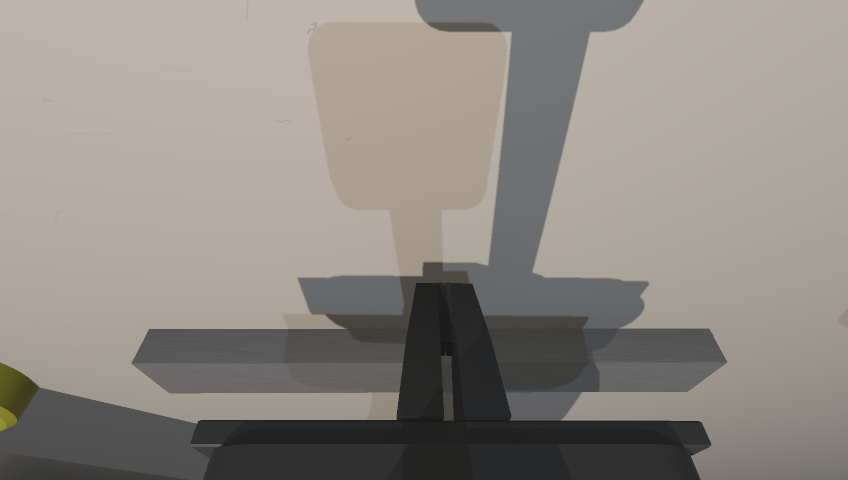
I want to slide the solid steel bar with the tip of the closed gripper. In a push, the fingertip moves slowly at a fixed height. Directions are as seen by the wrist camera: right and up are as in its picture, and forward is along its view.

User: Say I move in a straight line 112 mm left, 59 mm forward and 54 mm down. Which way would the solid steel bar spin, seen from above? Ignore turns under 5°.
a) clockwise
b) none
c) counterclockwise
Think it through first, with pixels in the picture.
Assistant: The push goes from (443, 290) to (209, 383).
In the picture, it goes mostly left.
The center of mass is at (430, 361). Projected to the push's height, it's at (430, 368).
The push's line passes above the center of mass.
Pushing left, above the center of mass, turns it counterclockwise.
Answer: c

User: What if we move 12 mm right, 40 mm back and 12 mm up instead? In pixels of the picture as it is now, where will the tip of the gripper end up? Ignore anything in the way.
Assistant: (501, 260)
